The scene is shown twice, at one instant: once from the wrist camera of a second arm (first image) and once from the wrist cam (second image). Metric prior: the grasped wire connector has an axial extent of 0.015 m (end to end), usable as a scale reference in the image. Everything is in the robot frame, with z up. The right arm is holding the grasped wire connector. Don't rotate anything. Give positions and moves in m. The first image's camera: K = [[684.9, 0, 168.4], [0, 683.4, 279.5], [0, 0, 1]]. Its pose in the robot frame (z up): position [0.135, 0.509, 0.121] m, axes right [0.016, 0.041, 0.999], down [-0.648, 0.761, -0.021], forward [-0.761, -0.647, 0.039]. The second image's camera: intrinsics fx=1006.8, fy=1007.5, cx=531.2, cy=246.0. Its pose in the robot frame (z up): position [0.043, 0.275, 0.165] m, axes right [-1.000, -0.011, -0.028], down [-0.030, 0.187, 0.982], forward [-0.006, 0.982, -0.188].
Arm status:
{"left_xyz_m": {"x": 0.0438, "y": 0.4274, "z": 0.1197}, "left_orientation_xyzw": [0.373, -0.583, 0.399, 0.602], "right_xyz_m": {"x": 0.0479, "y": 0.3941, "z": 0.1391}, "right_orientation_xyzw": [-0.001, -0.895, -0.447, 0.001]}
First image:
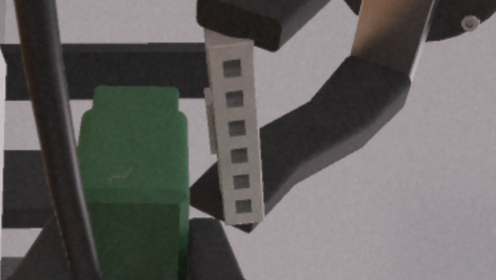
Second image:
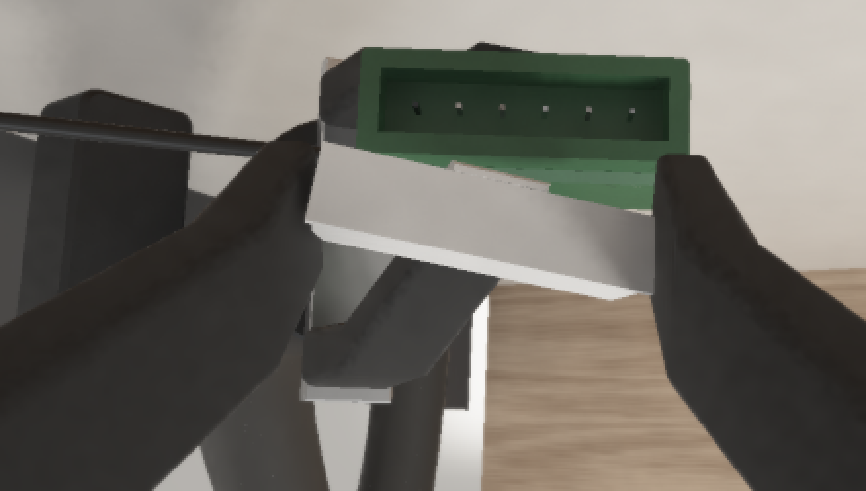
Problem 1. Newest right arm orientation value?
[-0.001, -0.895, -0.447, 0.001]

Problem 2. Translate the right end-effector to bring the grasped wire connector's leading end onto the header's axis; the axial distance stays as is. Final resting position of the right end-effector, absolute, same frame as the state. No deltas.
{"x": 0.0417, "y": 0.3932, "z": 0.1196}
